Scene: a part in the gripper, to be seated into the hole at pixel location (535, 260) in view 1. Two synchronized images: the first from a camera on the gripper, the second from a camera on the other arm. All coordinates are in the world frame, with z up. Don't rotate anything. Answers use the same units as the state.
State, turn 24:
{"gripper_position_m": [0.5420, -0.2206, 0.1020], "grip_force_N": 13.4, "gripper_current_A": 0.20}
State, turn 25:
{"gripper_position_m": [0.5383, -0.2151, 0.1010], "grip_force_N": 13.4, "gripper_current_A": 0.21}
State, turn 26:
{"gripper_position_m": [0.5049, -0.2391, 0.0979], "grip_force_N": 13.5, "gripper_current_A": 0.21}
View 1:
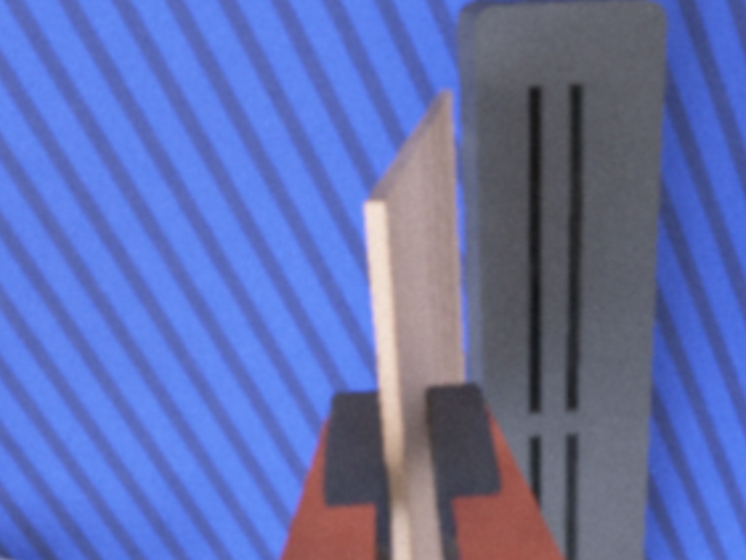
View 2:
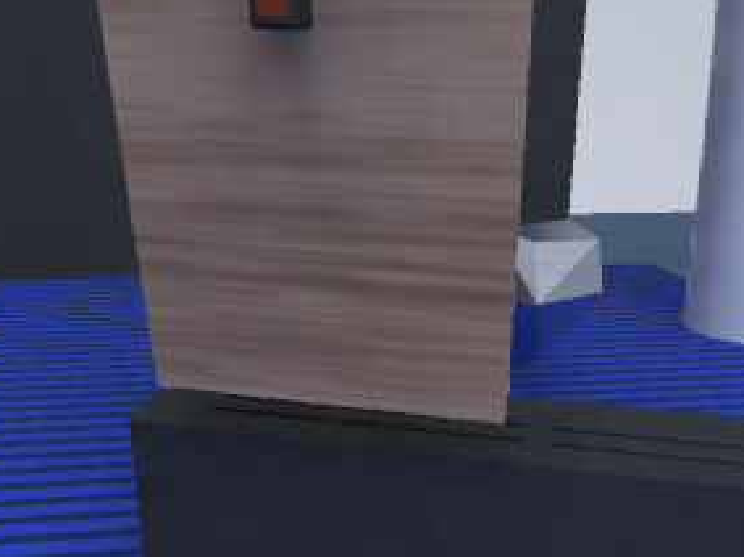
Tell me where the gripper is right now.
[0.5049, -0.2391, 0.0979]

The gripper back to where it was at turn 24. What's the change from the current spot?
[0.0371, 0.0185, 0.0041]

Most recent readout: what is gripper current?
0.21 A

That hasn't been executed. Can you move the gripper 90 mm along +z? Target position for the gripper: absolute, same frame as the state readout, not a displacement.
[0.5049, -0.2391, 0.1879]
